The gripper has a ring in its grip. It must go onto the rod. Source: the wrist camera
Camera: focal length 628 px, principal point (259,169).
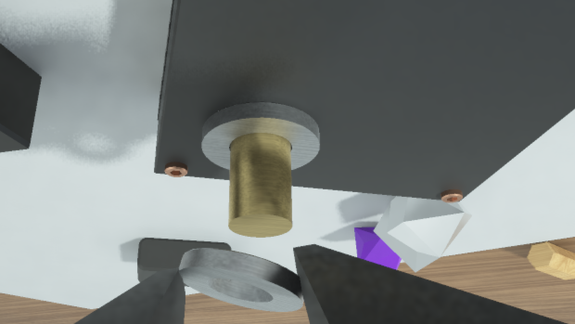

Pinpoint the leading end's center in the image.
(244,272)
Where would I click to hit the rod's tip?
(260,226)
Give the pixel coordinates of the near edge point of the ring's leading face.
(243,252)
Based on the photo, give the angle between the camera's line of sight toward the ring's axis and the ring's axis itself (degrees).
74°
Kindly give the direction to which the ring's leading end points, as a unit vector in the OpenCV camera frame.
[0.23, -0.87, 0.42]
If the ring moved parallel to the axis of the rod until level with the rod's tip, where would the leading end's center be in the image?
(245,230)
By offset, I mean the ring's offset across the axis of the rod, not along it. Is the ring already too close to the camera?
No
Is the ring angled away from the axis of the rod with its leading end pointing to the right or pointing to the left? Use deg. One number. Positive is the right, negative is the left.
13
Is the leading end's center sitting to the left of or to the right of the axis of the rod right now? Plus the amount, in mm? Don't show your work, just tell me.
Left, 3 mm
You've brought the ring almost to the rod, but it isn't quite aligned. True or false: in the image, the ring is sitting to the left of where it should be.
True
